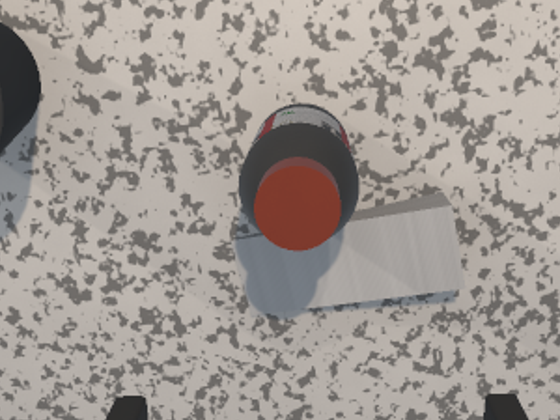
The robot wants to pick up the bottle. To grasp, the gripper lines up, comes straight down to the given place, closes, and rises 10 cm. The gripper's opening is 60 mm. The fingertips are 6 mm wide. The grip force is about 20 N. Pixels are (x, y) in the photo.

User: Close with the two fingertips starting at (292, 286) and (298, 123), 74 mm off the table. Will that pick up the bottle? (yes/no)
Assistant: yes
